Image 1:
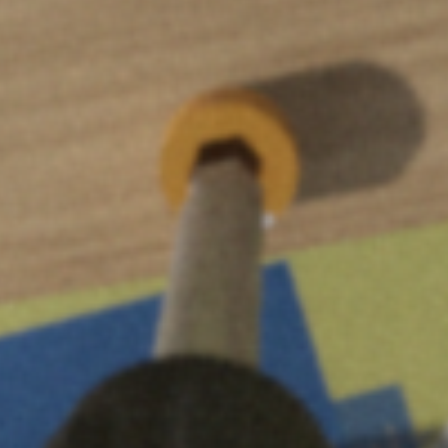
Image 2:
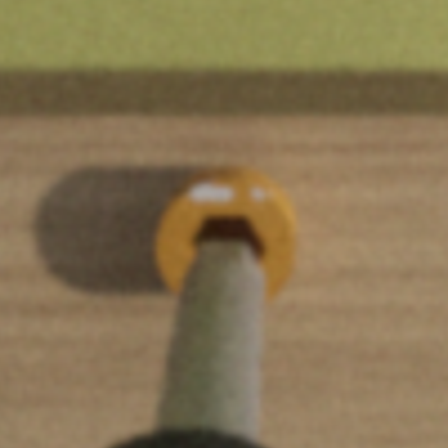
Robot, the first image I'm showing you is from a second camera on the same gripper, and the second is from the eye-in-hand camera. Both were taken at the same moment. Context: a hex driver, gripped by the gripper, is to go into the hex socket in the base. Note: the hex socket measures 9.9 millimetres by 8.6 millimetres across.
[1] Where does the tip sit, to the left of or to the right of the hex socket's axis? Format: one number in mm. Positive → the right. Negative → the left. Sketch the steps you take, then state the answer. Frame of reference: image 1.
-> Tip at (225, 194), hex socket at (227, 171)
Gap along the axis ≈ 9.6 mm
Pushed straight in, it lands at (227, 170)
Its miss has a component of 0.3 px to the left
Scale that way ≈ 8.32 px/mm
Offset = 0.3 / 8.32 = 0.0 mm
=> 0.0

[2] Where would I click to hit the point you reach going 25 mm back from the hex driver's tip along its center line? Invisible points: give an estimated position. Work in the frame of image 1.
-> (216, 268)

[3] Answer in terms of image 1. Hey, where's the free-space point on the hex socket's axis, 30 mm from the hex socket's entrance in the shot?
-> (218, 254)

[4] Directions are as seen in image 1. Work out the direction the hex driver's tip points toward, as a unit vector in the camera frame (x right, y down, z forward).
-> [0.00, -0.22, 0.98]

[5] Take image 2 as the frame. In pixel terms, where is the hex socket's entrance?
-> (226, 249)

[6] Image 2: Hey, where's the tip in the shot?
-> (223, 273)

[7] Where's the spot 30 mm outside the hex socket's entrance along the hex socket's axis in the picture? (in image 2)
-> (217, 330)

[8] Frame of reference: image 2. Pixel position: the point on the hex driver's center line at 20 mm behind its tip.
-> (217, 329)

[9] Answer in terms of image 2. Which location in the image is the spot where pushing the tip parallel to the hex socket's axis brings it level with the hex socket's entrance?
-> (226, 250)
